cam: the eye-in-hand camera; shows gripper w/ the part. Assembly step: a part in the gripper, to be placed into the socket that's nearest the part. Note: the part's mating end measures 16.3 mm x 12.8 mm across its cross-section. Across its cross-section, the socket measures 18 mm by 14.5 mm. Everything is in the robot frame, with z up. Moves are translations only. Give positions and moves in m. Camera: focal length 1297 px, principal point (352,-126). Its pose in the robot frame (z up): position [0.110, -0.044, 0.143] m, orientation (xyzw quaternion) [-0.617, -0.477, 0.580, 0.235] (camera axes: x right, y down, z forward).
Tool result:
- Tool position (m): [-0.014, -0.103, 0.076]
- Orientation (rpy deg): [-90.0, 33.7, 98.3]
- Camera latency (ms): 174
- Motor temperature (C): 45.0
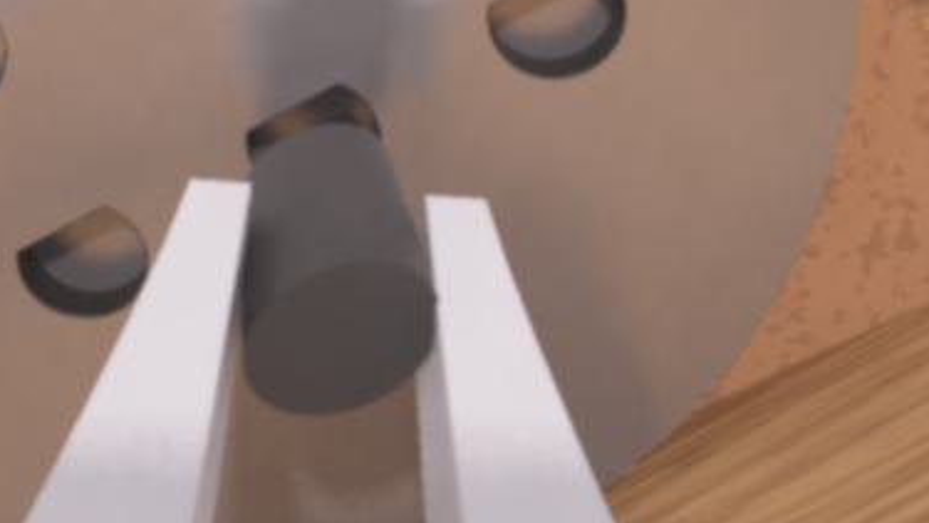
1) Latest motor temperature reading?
45.0 C
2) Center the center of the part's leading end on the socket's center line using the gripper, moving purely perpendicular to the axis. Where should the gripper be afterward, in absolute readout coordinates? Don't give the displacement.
[-0.014, -0.103, 0.076]
